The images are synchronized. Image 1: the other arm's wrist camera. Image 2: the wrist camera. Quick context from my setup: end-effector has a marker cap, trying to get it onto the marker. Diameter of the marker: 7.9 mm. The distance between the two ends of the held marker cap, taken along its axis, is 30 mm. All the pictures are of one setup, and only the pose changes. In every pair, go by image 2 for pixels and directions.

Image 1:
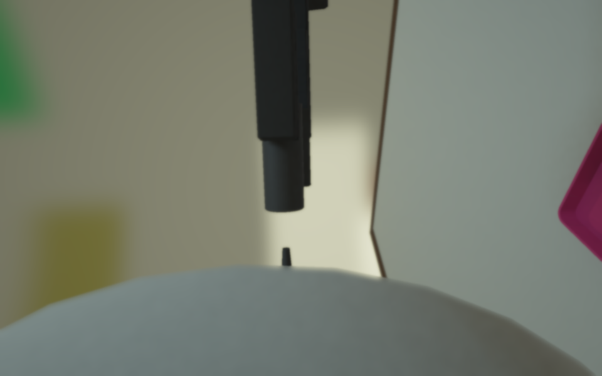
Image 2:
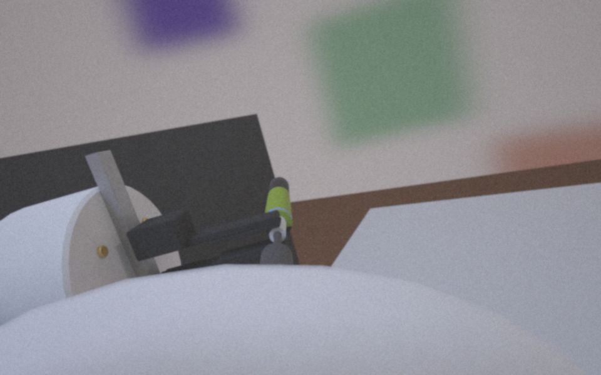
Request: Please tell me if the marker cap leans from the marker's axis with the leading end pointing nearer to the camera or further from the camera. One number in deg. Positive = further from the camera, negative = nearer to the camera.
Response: 0.0

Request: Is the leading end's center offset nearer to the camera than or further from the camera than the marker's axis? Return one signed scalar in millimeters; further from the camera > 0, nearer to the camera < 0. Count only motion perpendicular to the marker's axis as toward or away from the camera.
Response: 0
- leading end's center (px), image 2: (276, 257)

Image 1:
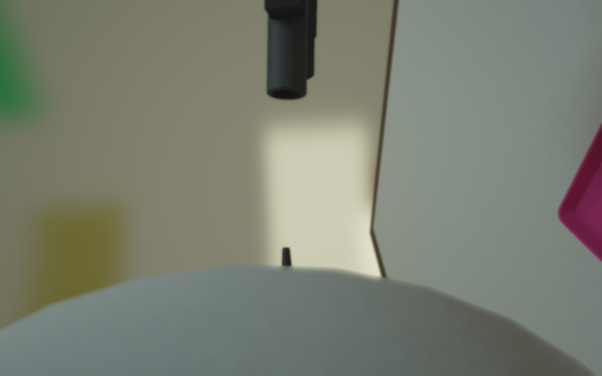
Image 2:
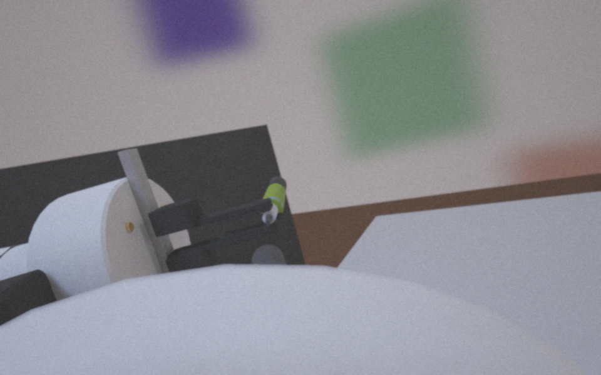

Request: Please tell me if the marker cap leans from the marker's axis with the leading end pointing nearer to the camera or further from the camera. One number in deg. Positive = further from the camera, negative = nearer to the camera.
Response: 2.6
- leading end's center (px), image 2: (267, 259)

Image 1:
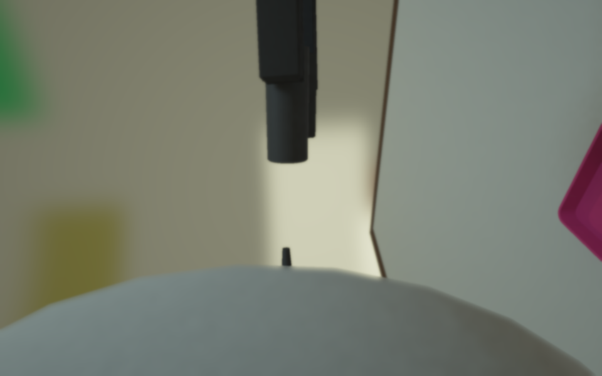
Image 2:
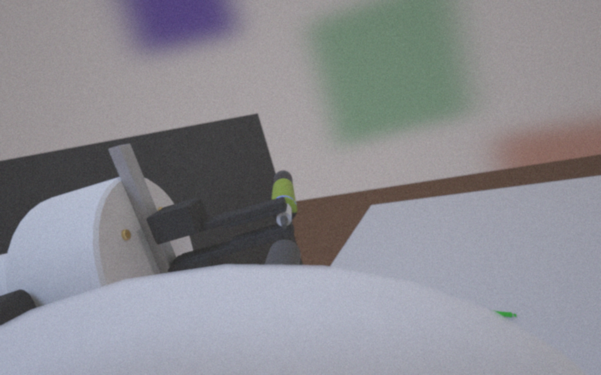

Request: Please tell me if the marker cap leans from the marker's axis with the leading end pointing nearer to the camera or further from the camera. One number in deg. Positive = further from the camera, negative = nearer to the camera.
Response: -4.0

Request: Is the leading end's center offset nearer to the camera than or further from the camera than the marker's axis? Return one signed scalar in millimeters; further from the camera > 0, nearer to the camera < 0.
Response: 1
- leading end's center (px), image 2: (285, 253)

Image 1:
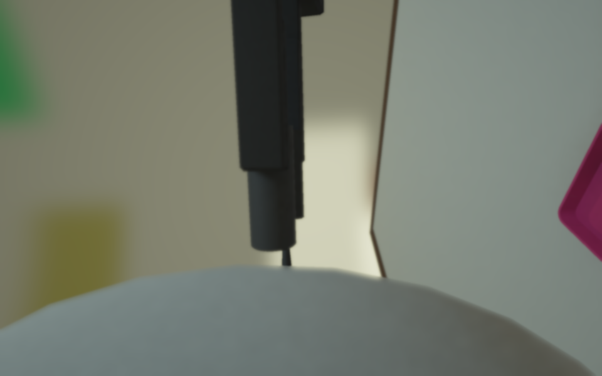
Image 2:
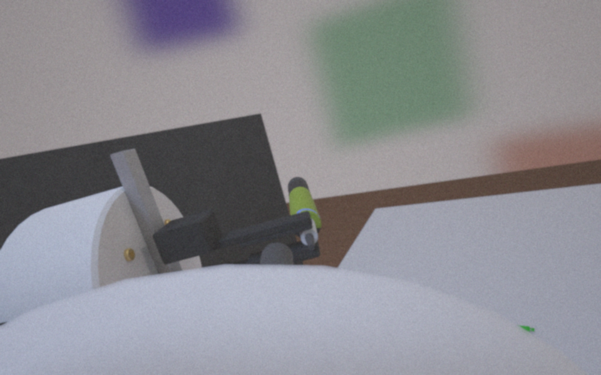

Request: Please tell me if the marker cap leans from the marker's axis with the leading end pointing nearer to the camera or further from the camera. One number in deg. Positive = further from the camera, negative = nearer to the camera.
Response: 0.0

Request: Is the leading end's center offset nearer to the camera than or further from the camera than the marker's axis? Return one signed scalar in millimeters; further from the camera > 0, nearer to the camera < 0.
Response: 0
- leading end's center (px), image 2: (277, 257)
